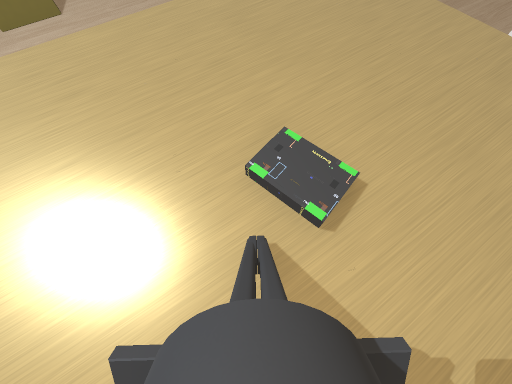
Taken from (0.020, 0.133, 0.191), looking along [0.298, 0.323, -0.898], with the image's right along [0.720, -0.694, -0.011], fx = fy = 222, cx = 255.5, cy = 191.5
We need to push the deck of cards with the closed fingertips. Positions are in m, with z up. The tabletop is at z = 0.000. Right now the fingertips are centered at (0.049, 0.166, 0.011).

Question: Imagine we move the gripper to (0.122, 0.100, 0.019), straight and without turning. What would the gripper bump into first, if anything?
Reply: Nothing

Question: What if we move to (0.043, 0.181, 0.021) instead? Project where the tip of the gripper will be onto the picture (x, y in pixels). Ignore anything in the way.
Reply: (237, 229)

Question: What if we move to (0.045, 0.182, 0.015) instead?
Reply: (239, 227)
